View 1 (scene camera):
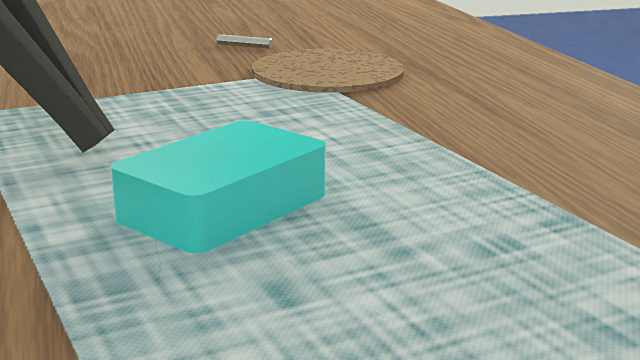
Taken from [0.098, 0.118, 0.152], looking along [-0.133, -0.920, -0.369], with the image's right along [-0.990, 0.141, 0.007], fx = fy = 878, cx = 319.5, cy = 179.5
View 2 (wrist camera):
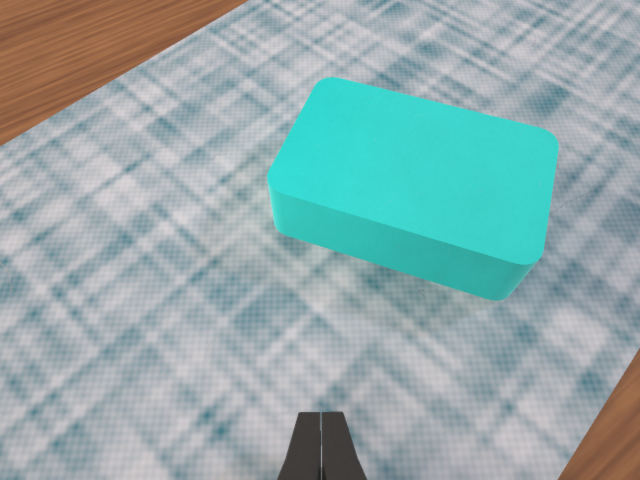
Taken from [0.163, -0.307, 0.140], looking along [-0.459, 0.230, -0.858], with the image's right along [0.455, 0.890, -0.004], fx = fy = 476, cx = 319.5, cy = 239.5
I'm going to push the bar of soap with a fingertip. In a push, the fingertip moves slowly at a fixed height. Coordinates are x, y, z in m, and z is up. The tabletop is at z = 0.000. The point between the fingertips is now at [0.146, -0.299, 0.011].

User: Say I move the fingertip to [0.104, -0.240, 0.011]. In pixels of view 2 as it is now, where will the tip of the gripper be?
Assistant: [425, 225]

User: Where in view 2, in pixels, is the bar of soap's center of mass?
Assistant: [409, 182]

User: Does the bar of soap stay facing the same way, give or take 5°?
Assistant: No.

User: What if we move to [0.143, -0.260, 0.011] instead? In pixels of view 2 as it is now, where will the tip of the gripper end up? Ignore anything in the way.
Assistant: [443, 358]

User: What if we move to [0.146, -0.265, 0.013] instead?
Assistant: [438, 375]
